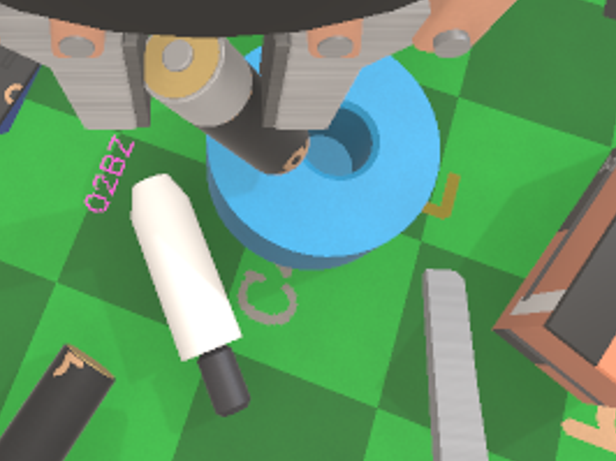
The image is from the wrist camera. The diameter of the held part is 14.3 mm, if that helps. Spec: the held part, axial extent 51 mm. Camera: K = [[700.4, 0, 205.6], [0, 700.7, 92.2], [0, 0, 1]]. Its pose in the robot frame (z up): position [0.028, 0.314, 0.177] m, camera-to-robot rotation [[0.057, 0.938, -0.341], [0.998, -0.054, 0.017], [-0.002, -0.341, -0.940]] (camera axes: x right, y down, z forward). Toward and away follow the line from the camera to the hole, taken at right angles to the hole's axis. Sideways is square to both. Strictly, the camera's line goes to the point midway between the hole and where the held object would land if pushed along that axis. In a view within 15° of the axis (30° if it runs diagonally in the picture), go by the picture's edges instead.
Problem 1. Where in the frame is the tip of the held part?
(277, 142)
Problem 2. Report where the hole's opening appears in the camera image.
(337, 138)
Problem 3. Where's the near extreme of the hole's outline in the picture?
(322, 170)
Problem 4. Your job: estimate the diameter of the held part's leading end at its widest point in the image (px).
67 px
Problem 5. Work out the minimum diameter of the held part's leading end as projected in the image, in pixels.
62 px
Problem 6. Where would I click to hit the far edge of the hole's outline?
(351, 108)
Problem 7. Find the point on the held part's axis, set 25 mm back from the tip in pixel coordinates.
(236, 107)
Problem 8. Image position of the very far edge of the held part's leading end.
(289, 112)
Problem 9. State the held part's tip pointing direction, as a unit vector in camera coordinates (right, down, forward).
[0.38, 0.32, 0.87]
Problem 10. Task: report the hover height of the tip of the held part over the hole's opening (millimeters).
6 mm
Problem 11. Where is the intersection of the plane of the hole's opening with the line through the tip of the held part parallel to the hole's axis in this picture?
(274, 149)
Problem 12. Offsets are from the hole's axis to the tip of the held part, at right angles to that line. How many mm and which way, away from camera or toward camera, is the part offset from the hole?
9 mm toward the camera.
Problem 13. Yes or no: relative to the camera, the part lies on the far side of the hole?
No
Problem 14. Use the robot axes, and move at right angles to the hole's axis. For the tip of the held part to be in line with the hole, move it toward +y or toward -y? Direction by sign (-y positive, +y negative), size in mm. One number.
-14
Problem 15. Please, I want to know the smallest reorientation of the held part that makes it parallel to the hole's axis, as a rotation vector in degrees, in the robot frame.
[-22, 2, 0]
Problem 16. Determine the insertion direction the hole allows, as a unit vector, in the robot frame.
[0.00, 0.00, -1.00]
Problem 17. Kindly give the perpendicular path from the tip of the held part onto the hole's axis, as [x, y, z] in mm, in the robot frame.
[-1.7, 14.2, 0.0]
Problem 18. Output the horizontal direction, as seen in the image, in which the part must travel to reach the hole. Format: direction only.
right
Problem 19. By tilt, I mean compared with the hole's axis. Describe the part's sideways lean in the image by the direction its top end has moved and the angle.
Left, 20°
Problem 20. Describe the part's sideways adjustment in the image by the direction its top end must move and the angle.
Right, 20°
